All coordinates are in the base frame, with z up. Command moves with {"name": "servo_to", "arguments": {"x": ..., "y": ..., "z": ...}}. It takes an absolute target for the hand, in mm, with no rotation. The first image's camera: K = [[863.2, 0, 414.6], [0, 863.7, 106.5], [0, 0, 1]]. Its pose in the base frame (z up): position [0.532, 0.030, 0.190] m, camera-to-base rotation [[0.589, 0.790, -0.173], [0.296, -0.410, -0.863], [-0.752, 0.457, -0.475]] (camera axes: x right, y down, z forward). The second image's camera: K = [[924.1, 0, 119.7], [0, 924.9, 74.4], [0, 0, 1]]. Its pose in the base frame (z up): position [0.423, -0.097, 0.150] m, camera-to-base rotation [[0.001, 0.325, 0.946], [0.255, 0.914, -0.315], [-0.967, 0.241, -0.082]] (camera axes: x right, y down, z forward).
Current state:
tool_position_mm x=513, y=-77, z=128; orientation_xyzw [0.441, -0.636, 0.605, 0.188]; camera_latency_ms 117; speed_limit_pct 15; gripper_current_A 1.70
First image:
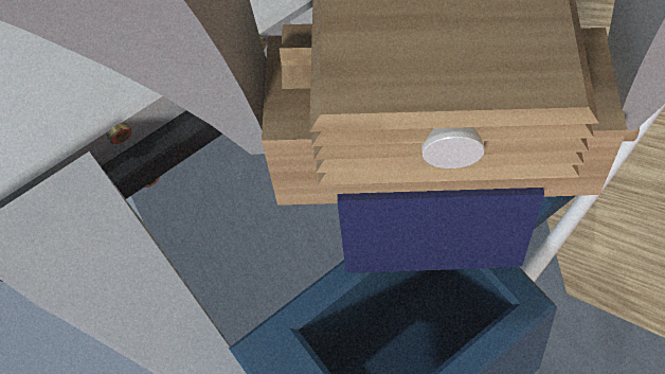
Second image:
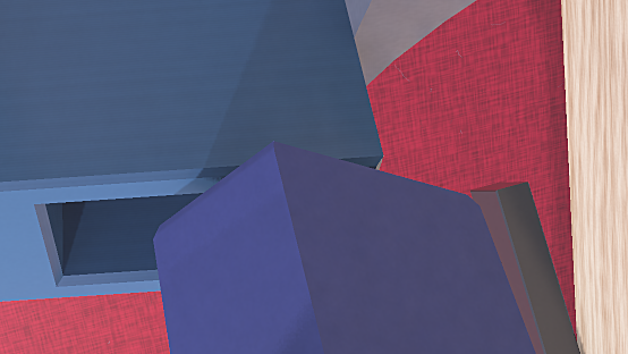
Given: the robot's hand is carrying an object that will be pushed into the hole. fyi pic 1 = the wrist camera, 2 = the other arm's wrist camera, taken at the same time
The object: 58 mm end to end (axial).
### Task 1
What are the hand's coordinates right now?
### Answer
x=513, y=-77, z=128

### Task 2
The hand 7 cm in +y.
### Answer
{"name": "servo_to", "arguments": {"x": 513, "y": -7, "z": 128}}
